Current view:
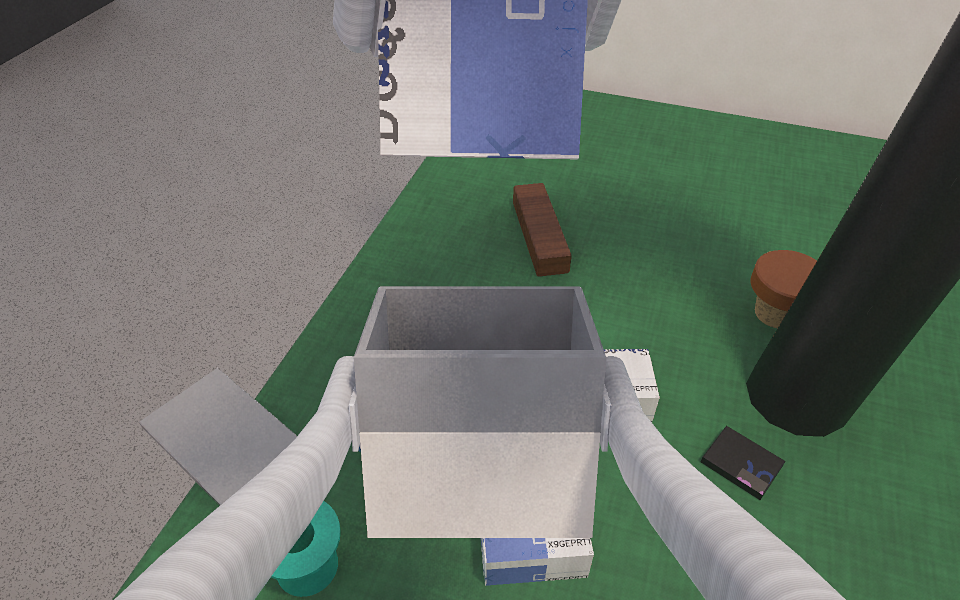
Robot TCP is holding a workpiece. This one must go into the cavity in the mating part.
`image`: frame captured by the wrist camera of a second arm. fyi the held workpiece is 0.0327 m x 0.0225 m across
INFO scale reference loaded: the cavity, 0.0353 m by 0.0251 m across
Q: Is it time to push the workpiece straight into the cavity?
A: No. Swing the workpiece's tail end 7 degrees closer to the camera, pivoting on its leading end. Shift the workpiece 17.7 mm closer to the camera. Then push it straight in.
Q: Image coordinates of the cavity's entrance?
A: [479, 316]
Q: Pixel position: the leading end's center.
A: [480, 152]
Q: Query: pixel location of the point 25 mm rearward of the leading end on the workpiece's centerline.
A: [483, 3]
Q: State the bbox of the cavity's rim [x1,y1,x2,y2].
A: [365, 289, 594, 350]
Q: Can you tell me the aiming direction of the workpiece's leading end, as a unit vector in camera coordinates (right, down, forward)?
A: [-0.02, 0.96, 0.28]
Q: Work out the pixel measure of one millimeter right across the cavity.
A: 5.9
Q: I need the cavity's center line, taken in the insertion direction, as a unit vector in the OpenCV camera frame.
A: [0.00, 0.92, 0.39]
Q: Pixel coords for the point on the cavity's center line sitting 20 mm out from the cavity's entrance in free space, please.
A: [479, 202]
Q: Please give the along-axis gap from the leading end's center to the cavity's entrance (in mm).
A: 24.5 mm
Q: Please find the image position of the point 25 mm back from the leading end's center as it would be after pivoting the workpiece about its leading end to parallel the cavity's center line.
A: [480, 2]
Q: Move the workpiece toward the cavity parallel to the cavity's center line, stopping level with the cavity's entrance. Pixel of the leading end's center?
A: [480, 279]
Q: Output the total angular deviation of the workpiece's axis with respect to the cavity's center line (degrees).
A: 7 degrees
